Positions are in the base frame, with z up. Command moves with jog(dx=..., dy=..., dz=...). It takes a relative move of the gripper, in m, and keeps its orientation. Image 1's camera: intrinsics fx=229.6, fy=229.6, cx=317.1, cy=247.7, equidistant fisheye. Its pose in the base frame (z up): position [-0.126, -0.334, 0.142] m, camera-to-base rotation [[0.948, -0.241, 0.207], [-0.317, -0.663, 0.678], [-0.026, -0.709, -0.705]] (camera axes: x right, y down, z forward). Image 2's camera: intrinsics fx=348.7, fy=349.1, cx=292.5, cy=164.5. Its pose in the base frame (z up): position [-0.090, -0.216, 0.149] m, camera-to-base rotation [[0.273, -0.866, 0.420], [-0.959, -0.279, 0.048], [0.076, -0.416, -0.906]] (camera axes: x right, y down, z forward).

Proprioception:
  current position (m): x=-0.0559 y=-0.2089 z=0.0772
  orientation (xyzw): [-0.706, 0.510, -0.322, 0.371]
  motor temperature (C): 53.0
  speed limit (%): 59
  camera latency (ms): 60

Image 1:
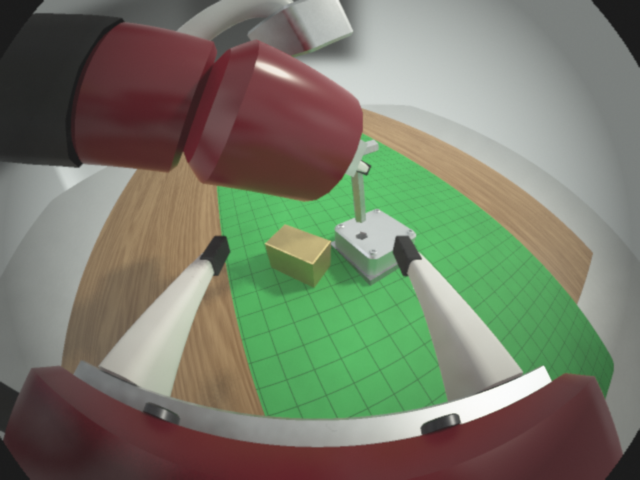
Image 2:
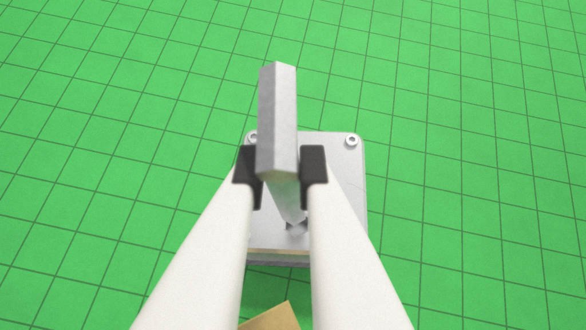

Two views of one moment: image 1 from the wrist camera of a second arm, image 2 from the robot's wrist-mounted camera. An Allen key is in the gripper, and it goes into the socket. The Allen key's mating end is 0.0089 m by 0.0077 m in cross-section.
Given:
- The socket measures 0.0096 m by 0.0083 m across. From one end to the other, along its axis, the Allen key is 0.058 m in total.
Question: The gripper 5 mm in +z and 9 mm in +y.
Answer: jog(dx=0.0000, dy=0.0090, dz=0.0050)
